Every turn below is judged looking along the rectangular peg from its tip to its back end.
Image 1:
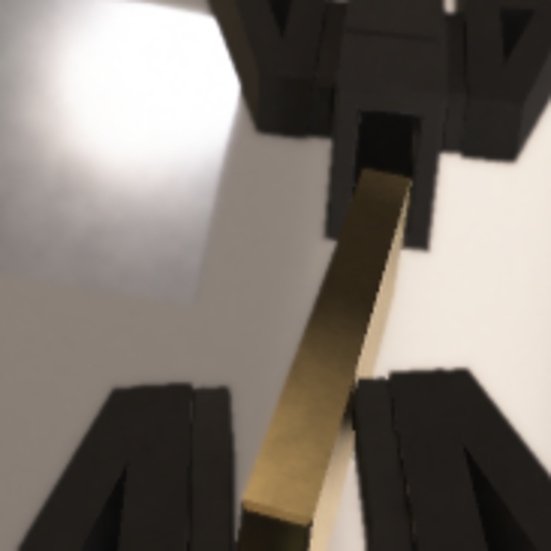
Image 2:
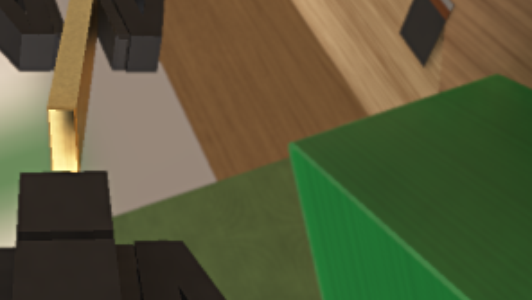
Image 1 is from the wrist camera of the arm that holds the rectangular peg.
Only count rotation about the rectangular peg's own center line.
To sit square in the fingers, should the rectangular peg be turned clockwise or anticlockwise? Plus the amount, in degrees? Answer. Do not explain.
Clockwise, 9°

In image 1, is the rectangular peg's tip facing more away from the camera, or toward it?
Away
